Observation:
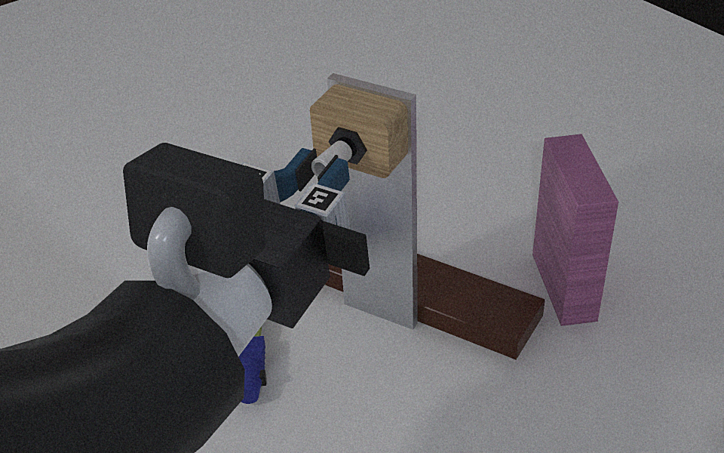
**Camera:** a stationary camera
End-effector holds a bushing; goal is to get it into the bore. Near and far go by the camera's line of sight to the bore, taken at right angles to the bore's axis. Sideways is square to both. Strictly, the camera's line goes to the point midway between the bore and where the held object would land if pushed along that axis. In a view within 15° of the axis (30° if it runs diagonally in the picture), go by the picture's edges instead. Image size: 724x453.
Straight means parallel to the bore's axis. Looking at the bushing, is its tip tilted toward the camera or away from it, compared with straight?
away
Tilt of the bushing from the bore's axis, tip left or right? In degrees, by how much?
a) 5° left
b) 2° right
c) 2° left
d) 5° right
d
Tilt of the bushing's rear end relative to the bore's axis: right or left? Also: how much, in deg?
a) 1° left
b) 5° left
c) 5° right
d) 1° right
b
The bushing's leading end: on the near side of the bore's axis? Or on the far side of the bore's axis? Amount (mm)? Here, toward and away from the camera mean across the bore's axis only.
0.2 mm to the near side
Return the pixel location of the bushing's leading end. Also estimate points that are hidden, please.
[342, 150]
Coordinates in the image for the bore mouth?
[346, 146]
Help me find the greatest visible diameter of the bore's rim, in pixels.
23
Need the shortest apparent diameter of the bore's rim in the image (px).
16
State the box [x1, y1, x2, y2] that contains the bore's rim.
[336, 137, 356, 156]
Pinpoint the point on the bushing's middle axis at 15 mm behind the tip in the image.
[326, 164]
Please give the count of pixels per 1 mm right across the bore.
2.0
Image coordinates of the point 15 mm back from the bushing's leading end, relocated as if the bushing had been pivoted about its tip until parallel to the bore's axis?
[327, 167]
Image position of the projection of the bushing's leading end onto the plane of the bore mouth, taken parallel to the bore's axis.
[346, 146]
